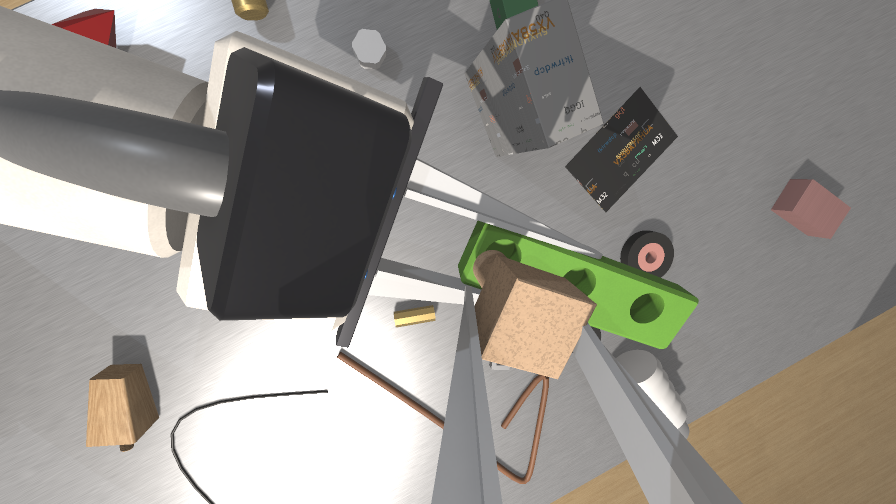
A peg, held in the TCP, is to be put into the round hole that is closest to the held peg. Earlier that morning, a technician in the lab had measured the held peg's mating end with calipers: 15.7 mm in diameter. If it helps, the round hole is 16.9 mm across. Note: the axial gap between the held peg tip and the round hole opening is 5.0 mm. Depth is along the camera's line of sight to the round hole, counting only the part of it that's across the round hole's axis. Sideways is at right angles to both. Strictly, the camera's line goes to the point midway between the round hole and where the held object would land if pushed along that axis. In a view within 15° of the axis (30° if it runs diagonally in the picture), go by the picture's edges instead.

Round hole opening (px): (502, 257)
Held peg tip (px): (490, 267)
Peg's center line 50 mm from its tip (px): (532, 323)
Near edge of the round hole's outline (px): (495, 241)
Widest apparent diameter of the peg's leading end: 37 px
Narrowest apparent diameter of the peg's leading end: 33 px
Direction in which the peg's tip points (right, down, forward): [-0.14, -0.30, 0.94]
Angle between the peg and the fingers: 9 degrees
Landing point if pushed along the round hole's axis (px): (489, 262)
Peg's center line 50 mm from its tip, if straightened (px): (519, 335)
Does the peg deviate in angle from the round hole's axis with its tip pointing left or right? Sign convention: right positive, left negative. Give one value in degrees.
-6
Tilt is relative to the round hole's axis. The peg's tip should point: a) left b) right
b
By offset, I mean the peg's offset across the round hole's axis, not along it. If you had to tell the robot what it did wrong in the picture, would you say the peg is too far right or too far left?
I'd say it's too far left.
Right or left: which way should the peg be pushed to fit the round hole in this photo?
It should be pushed to the right.
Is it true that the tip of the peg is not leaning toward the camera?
Yes
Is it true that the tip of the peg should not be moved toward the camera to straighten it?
No
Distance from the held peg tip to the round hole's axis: 6 mm
